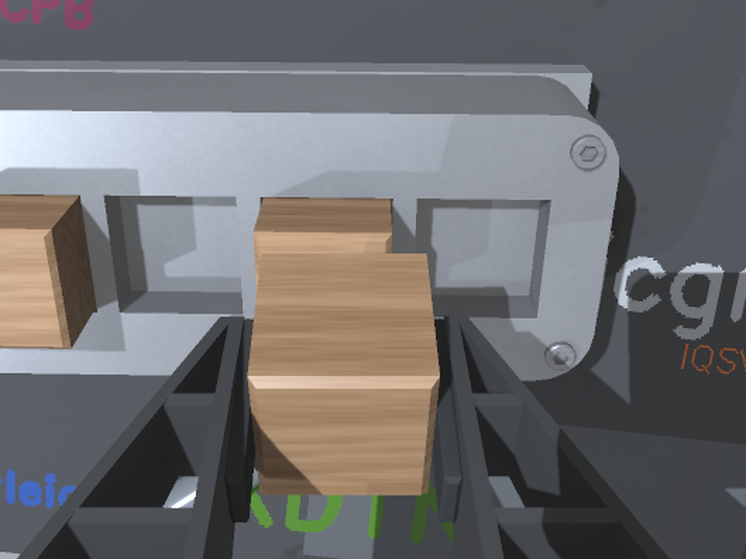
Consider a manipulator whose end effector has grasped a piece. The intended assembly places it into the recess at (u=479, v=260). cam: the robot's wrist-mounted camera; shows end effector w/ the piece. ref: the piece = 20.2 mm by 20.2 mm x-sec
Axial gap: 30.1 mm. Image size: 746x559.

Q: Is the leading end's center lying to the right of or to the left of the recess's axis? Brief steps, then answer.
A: Leading end at [344, 310], recess at [479, 260]
Gap along the axis ≈ 30.1 mm
Pushed straight in, it lands at [348, 224]
Its miss has a component of 125.3 px to the left
Scale that way ≈ 6.18 px/mm
Offset = 125.3 / 6.18 = 20.3 mm
Final answer: Left
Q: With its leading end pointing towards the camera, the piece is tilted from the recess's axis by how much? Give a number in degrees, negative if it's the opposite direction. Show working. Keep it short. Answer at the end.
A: If it were straight, the piece would be seen about 27° from end-on
It's seen about 42° from end-on
Its rear end leans 42 - 27 = 15° further from the camera, so its leading end points nearer to the camera
Final answer: 15
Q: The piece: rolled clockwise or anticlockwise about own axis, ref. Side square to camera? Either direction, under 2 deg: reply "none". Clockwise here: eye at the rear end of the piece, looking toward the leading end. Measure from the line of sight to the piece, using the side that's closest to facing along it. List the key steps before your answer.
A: Across its leading end, its midline runs from [273, 310] to [414, 310]
Square to the camera, that would run from [273, 310] to [414, 310]
So it's rolled about 0°
Final answer: none
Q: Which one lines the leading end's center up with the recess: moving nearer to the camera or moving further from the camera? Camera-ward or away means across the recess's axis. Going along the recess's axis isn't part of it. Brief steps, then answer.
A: Leading end at [344, 310], recess at [479, 260]
Gap along the axis ≈ 30.1 mm
Pushed straight in, it lands at [348, 224]
Its miss has a component of 51.8 px nearer to the camera
Scale that way ≈ 5.67 px/mm
Offset = 51.8 / 5.67 = 9.1 mm
Final answer: Further
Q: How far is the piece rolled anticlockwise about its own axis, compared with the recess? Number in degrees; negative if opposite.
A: 0
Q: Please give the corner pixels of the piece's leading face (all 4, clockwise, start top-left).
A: [269, 255], [418, 255], [410, 360], [277, 360]
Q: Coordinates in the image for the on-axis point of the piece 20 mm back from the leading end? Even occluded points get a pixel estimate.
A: [343, 426]
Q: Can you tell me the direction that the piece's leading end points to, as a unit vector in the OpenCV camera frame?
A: [0.00, -0.68, 0.73]
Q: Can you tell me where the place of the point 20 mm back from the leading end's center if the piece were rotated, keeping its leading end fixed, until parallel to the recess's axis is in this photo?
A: [339, 393]
